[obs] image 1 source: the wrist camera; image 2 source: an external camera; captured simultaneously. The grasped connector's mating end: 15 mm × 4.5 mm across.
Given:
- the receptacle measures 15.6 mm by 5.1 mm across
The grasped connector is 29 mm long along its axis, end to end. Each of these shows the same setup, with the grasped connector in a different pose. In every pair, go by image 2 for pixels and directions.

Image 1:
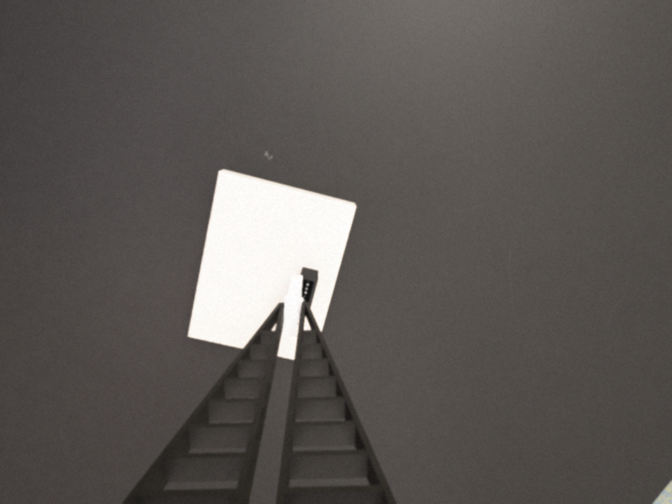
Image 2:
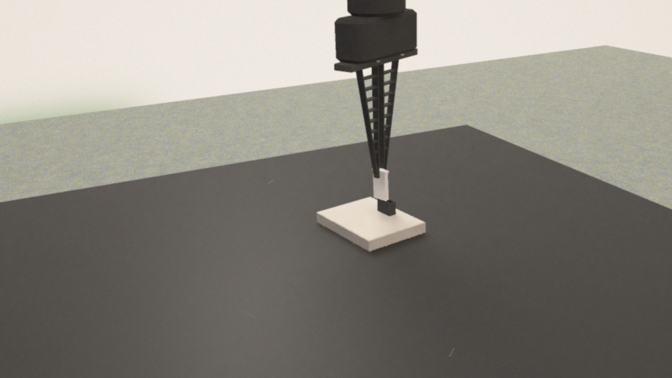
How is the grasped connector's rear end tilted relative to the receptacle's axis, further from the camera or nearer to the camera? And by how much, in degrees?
nearer, 1 degree
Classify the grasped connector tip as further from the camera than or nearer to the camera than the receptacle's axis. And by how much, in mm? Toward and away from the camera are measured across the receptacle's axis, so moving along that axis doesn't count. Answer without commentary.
nearer, 0.9 mm
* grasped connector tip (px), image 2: (381, 198)

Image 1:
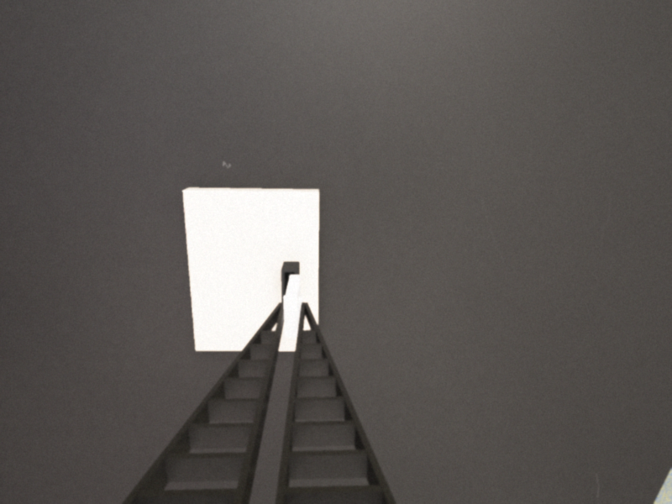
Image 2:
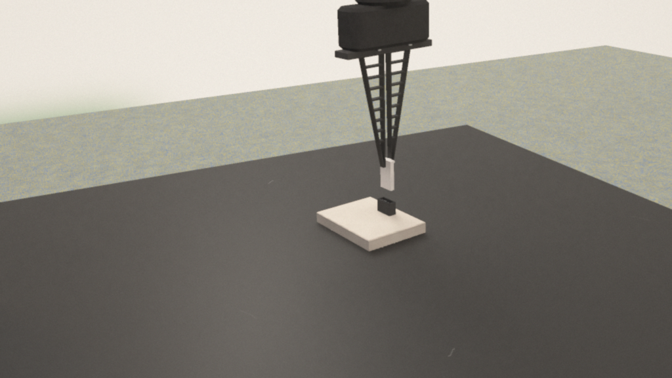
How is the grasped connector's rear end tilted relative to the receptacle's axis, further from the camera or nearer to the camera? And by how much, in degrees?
0 degrees
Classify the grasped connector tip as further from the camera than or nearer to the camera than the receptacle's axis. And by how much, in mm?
further, 4.1 mm
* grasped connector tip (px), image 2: (387, 188)

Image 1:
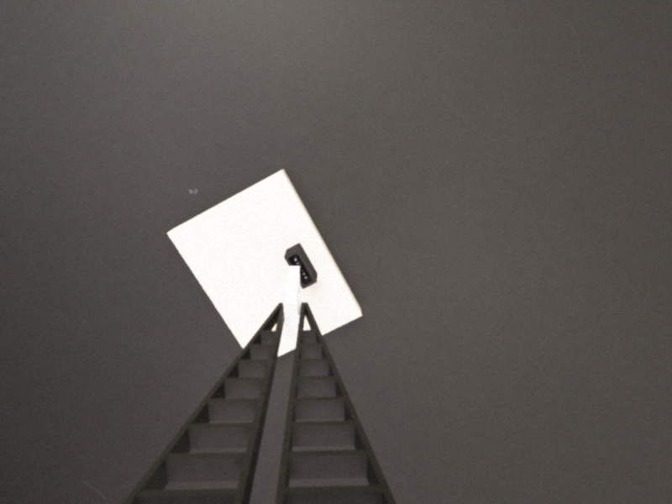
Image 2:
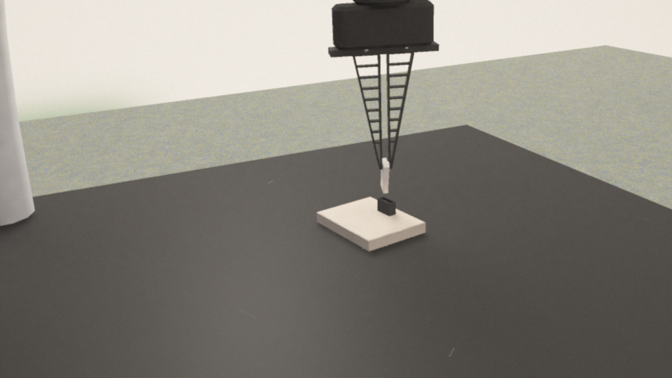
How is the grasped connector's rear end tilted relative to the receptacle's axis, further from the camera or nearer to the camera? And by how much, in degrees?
nearer, 13 degrees
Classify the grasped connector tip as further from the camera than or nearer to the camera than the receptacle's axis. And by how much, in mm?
nearer, 1.4 mm
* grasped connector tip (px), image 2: (384, 189)

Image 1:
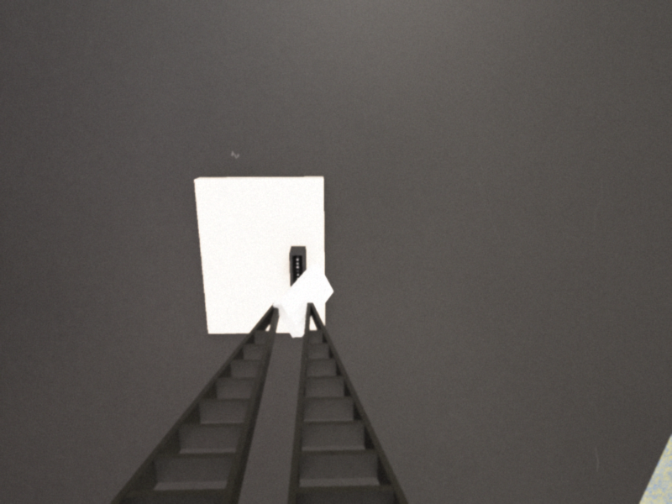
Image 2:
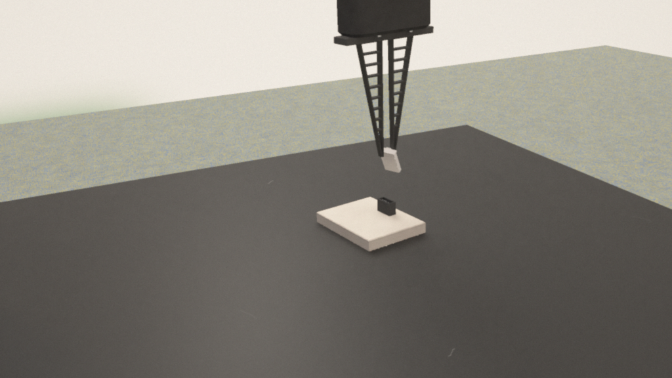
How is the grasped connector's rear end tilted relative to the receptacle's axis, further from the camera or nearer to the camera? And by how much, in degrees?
nearer, 33 degrees
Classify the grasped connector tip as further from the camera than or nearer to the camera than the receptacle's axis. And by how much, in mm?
further, 11.5 mm
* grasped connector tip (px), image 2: (393, 169)
